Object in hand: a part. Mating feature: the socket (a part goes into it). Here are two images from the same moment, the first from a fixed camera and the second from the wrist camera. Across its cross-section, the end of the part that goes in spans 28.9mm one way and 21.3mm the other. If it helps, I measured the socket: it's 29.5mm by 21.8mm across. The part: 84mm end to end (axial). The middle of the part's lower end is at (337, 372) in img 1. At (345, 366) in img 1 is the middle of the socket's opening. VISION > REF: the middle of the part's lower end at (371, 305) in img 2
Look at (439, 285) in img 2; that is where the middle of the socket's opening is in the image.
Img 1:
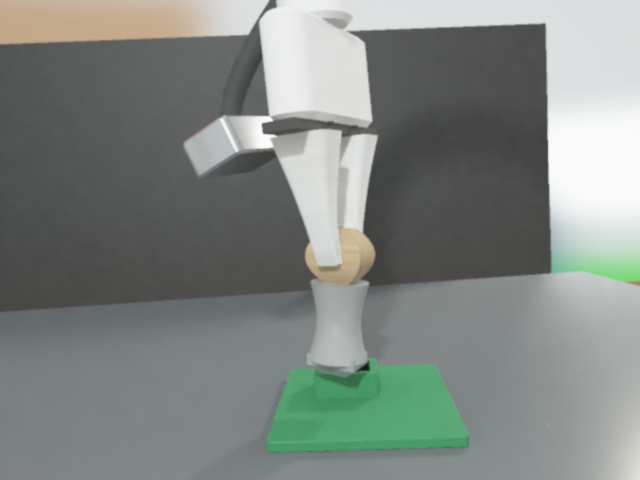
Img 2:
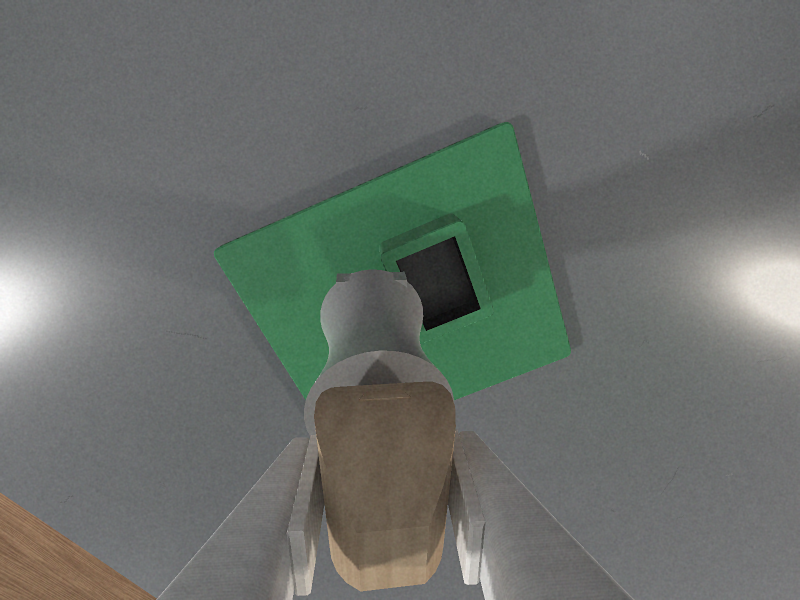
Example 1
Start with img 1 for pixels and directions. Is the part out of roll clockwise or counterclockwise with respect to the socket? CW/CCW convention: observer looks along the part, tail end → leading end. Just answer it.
Clockwise
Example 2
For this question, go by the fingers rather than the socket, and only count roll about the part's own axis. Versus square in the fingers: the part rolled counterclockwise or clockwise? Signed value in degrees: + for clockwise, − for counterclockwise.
0
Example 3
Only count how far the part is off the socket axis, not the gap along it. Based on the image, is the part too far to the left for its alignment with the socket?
Yes
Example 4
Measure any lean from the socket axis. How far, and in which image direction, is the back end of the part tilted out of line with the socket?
5° to the right
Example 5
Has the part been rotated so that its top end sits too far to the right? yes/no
yes
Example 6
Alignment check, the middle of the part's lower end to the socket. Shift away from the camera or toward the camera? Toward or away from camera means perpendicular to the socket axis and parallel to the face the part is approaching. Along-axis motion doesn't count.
Away
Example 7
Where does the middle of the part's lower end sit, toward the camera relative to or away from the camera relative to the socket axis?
Toward
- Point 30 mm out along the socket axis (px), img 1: (343, 319)
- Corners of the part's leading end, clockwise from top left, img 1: (320, 372), (329, 367), (353, 371), (345, 377)
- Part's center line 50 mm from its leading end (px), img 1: (339, 287)
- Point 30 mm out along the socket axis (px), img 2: (457, 321)
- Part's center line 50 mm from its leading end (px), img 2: (379, 404)
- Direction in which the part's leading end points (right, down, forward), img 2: [-0.11, -0.45, 0.88]
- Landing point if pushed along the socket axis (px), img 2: (371, 301)
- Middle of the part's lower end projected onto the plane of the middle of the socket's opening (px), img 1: (337, 379)
